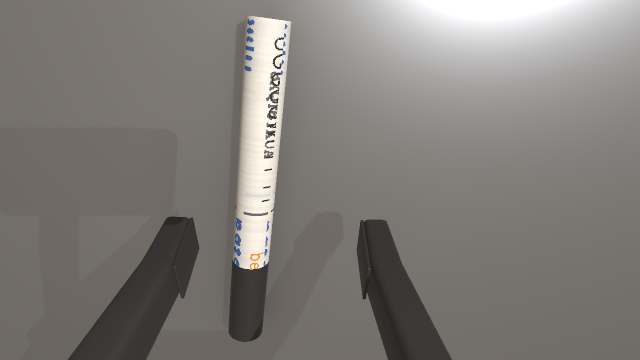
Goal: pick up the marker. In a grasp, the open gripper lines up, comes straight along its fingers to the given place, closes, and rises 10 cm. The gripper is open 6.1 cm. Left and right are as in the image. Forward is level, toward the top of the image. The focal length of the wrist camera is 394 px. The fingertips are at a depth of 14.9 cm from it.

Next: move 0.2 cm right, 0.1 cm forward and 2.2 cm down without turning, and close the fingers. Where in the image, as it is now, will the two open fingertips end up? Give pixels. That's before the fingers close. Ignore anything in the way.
[214, 205] and [357, 207]

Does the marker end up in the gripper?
Yes.

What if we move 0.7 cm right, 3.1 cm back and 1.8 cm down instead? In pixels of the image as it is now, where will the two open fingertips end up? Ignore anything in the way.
[230, 274] and [366, 275]

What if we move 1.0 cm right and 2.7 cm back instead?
[228, 292] and [379, 293]

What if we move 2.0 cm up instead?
[180, 263] and [365, 265]

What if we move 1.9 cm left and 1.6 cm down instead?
[160, 214] and [309, 217]

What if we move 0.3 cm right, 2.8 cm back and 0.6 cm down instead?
[214, 285] and [360, 286]

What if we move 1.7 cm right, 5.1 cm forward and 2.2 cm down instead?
[242, 86] and [400, 90]

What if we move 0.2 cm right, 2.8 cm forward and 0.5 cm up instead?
[189, 168] and [369, 171]
